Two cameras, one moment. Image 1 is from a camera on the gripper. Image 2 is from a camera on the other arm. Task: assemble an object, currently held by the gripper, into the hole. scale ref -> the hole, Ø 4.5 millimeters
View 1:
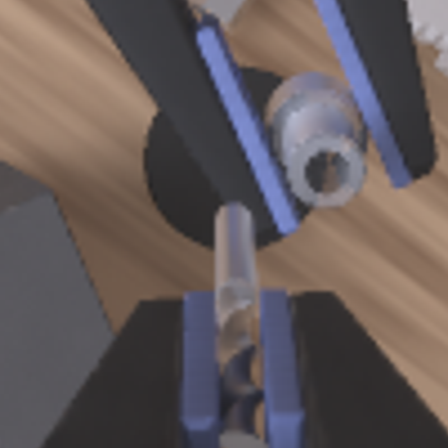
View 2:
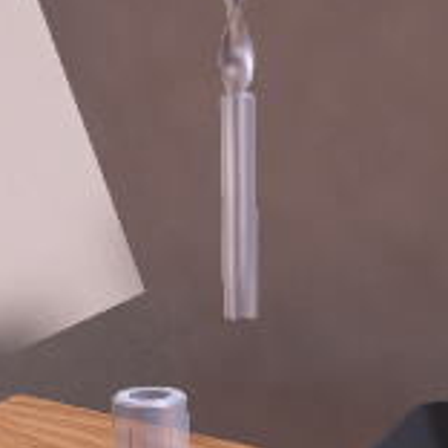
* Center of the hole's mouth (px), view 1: (327, 172)
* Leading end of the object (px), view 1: (233, 220)
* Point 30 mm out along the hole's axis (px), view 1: (352, 266)
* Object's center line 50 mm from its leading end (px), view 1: (243, 438)
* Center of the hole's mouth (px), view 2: (149, 394)
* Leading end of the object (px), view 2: (240, 318)
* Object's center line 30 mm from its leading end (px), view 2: (236, 21)
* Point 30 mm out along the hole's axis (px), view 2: (141, 106)
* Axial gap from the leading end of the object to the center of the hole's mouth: 8.1 mm
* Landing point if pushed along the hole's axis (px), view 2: (241, 395)
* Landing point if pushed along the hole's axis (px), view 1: (232, 197)

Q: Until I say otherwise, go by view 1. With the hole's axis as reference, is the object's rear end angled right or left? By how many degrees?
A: 0°

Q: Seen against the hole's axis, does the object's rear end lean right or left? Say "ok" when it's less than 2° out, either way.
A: ok

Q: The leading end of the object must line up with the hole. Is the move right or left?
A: Right

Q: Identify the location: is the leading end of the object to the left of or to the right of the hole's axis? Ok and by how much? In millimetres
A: Left, 9.7 mm

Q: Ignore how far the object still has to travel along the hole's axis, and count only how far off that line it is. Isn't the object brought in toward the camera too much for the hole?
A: No

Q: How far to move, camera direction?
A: 1.1 mm toward the camera.
